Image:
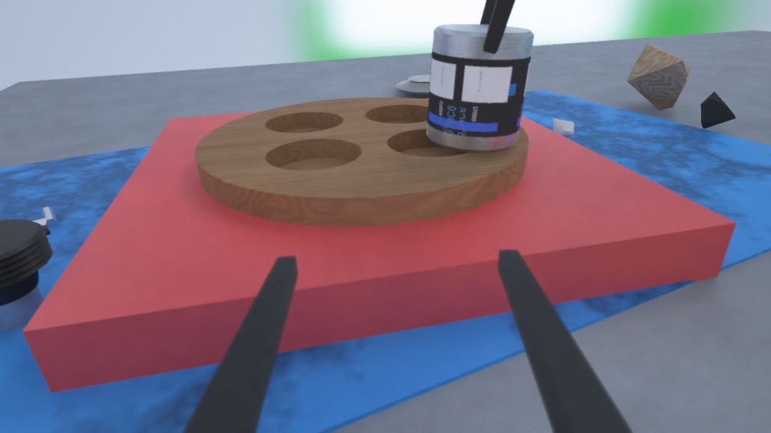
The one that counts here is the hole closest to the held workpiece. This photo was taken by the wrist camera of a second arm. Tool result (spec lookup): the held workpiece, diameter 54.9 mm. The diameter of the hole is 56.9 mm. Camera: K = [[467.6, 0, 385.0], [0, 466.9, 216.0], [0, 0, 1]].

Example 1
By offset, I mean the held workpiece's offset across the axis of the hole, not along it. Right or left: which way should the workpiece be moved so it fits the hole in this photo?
left
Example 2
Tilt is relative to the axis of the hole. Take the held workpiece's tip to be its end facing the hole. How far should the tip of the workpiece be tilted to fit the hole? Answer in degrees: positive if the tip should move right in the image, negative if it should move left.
+3°
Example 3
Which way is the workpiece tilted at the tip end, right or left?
Left
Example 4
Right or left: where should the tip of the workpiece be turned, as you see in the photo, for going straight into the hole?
right
